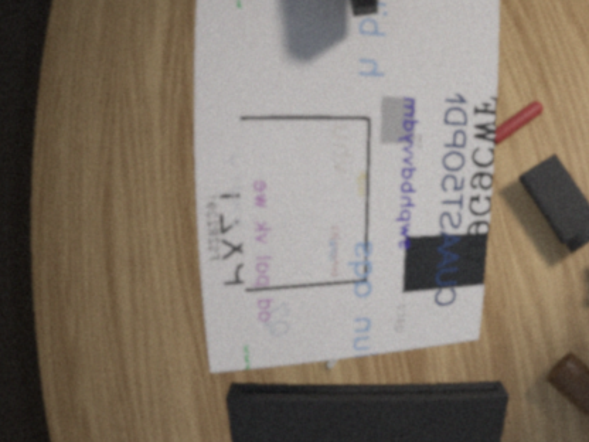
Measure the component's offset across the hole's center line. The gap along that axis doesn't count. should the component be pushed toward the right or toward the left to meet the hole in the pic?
toward the right
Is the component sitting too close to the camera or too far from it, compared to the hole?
Too close
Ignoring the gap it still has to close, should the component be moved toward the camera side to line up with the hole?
No
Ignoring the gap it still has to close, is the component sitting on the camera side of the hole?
Yes
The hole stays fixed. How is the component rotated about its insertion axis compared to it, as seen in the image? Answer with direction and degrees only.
counterclockwise 16 degrees
